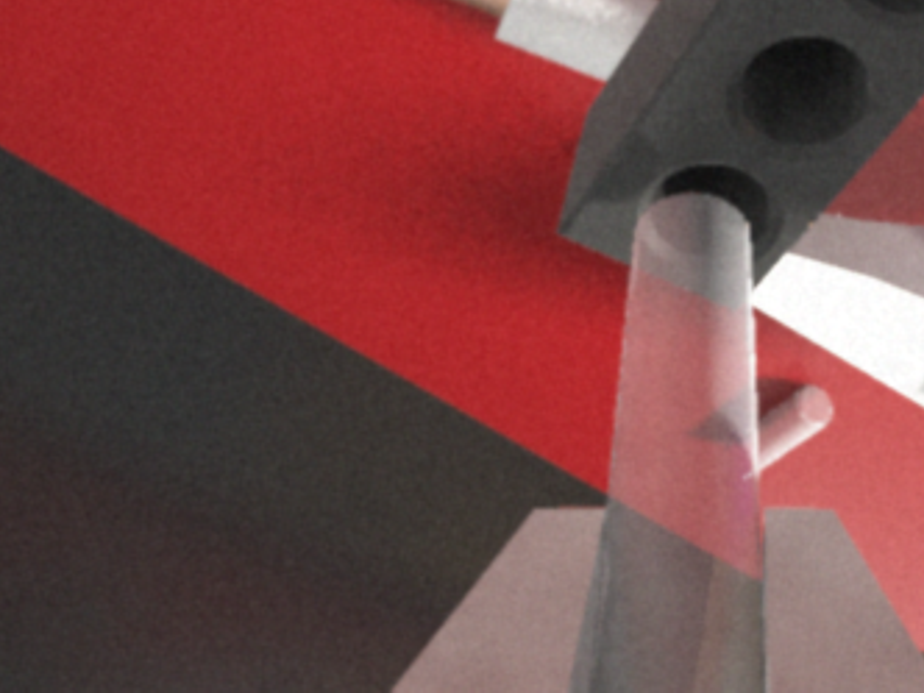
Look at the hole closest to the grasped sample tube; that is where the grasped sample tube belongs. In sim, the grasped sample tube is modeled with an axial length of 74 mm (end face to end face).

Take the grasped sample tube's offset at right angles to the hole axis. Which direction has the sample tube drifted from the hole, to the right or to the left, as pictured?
It has drifted to the left.

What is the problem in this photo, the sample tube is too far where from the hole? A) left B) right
A

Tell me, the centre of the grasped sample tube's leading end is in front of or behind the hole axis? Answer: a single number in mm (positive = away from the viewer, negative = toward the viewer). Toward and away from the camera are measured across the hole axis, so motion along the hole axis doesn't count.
-7

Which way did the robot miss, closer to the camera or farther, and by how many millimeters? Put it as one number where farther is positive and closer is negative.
-7 mm

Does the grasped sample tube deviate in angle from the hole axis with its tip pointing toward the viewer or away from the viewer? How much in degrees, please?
2° toward

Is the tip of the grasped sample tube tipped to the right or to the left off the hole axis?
left

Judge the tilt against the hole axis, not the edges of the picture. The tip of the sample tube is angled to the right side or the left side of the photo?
It is angled to the left side.
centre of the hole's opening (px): (710, 219)
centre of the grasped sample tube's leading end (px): (692, 231)
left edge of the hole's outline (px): (648, 216)
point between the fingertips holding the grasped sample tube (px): (685, 538)
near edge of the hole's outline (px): (713, 171)
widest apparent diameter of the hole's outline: 124 px
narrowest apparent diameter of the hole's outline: 93 px

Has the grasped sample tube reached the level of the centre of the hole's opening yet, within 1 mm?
no
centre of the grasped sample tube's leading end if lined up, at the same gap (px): (708, 267)
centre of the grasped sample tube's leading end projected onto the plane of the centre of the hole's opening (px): (695, 184)
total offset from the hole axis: 8 mm
